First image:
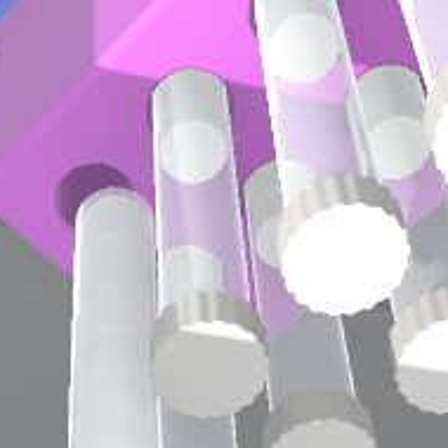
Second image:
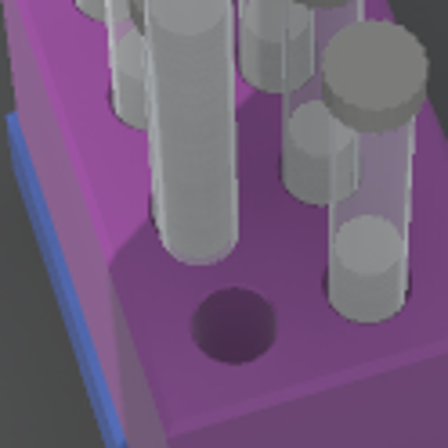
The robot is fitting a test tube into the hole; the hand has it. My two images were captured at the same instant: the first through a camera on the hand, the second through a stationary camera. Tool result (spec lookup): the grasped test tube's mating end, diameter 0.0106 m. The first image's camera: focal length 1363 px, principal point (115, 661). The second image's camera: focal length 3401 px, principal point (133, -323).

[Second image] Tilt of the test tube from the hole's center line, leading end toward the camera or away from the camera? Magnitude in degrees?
0 degrees

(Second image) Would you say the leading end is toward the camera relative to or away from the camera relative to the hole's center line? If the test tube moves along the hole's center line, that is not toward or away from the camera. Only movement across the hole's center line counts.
away

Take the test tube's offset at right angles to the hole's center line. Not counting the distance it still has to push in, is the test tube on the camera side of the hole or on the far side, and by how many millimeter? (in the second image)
On the far side, 5.7 mm.
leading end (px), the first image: (115, 219)
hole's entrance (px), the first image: (96, 201)
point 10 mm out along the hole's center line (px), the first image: (95, 239)
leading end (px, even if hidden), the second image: (199, 233)
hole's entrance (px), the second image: (234, 323)
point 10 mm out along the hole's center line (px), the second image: (233, 290)
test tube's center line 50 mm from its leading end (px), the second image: (189, 40)
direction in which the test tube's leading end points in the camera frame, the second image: [0.04, 0.61, 0.80]
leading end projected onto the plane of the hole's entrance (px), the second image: (202, 287)
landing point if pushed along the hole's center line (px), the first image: (115, 160)

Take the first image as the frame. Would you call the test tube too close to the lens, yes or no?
Yes

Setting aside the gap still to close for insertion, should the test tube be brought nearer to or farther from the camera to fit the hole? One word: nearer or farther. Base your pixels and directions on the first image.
farther

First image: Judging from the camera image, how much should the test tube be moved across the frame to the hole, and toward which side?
2.7 mm toward the left

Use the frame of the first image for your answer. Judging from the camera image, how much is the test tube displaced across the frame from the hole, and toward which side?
2.7 mm toward the right

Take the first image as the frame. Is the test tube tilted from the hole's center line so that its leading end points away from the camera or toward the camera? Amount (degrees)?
0 degrees
